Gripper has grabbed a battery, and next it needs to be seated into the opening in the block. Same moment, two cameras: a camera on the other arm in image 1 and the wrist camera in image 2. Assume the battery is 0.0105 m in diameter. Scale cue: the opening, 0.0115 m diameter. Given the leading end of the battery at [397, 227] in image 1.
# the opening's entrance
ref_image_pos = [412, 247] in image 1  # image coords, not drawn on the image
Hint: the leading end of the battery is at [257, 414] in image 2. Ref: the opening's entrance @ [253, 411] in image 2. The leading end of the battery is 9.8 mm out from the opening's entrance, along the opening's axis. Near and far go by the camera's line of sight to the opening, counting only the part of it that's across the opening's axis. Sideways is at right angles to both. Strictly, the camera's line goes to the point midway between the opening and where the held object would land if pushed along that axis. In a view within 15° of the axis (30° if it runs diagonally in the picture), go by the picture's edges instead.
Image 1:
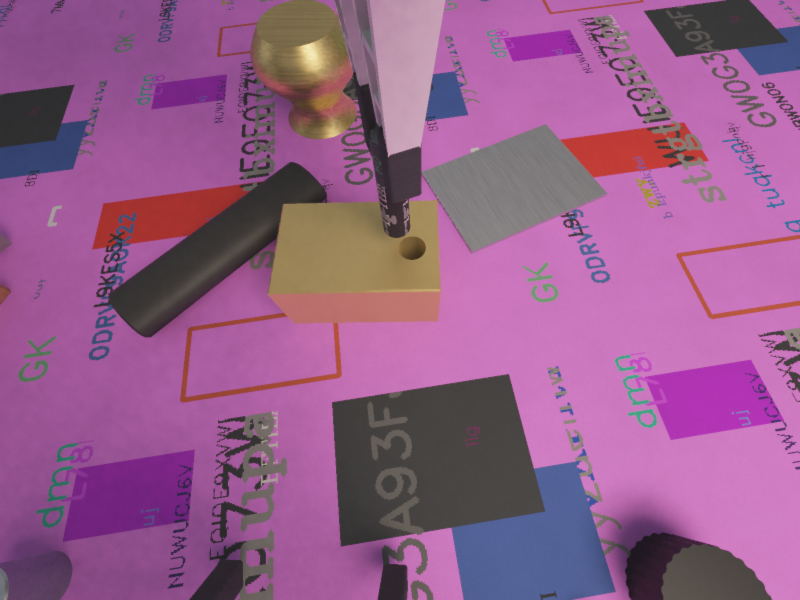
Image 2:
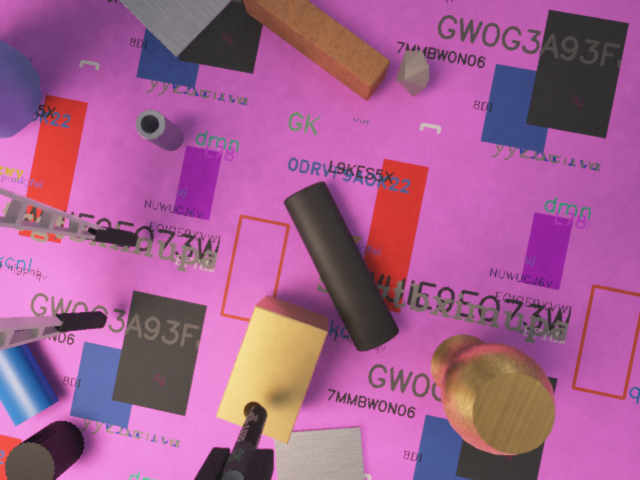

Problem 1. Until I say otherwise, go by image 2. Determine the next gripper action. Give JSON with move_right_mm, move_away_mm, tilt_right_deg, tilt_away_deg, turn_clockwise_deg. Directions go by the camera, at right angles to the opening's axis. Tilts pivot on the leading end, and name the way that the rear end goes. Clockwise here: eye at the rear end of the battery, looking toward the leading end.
{"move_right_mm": -3.0, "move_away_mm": 5.8, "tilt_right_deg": -1, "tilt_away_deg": 0, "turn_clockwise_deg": 0}
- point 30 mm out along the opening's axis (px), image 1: [409, 200]
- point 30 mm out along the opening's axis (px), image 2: [237, 448]
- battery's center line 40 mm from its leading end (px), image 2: [236, 474]
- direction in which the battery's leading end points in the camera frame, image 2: [0.01, 0.00, 1.00]
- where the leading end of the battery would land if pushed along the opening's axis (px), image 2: [262, 404]
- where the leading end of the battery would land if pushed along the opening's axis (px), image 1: [398, 241]
